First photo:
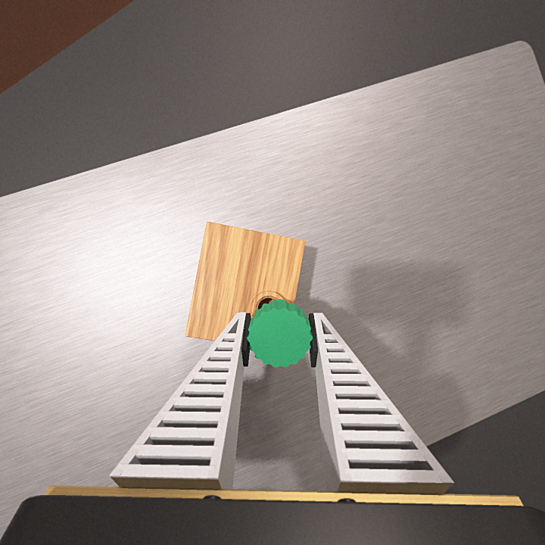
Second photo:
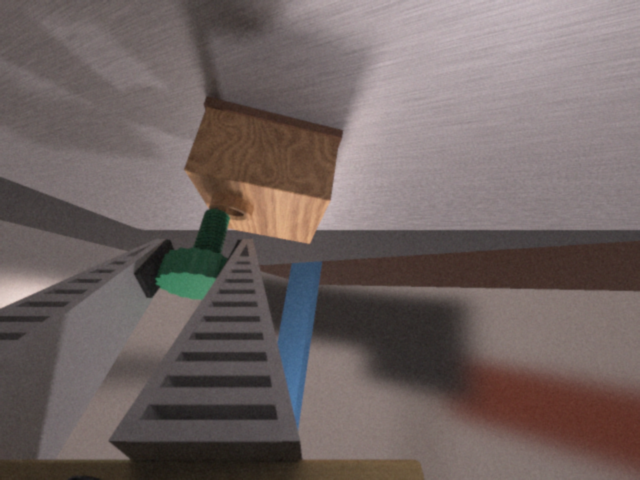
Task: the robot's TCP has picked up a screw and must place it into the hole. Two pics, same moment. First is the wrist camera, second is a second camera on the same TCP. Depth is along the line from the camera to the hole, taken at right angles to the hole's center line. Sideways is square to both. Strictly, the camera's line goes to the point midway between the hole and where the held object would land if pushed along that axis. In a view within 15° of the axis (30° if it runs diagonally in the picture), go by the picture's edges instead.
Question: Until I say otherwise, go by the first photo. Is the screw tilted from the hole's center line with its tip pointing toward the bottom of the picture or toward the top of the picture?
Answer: up
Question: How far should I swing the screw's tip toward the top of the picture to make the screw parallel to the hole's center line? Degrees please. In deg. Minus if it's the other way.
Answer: -15
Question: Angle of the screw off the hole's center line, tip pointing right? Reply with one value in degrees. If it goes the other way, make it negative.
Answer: 8
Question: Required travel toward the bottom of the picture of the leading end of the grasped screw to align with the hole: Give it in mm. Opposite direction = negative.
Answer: 0
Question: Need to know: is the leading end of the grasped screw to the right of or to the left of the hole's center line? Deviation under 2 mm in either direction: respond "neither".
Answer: right
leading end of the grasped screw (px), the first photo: [279, 308]
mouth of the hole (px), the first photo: [268, 308]
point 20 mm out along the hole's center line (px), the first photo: [272, 312]
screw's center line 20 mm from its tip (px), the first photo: [279, 323]
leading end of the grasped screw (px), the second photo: [217, 216]
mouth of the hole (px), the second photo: [230, 214]
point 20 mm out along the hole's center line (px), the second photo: [219, 254]
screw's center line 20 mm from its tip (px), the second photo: [207, 251]
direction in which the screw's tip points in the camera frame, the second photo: [0.00, -0.83, 0.55]
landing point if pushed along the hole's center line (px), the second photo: [218, 212]
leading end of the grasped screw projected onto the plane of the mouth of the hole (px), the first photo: [279, 308]
